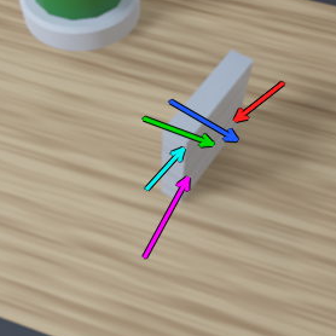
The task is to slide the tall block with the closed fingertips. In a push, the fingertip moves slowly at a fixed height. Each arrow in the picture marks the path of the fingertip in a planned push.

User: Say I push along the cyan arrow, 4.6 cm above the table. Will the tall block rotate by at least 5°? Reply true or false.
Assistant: false
